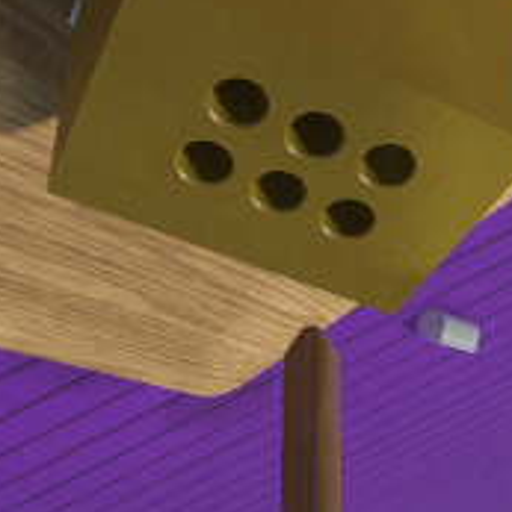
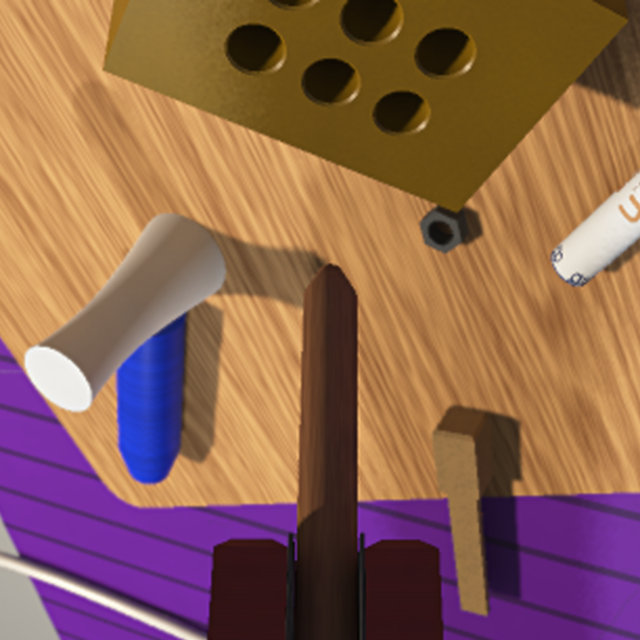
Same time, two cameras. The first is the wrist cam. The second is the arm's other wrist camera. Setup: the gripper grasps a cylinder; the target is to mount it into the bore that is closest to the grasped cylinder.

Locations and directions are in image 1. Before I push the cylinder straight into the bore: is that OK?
Yes. It's lined up and straight, so slide it straight in.
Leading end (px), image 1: (311, 332)
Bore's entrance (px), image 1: (314, 136)
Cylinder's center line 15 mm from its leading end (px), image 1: (310, 422)
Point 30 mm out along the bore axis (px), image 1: (313, 286)
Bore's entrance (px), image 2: (331, 83)
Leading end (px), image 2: (330, 271)
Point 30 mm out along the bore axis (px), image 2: (329, 228)
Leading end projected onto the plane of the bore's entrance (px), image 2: (332, 82)
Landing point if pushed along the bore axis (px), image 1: (313, 137)

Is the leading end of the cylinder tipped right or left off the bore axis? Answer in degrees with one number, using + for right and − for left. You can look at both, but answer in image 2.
0
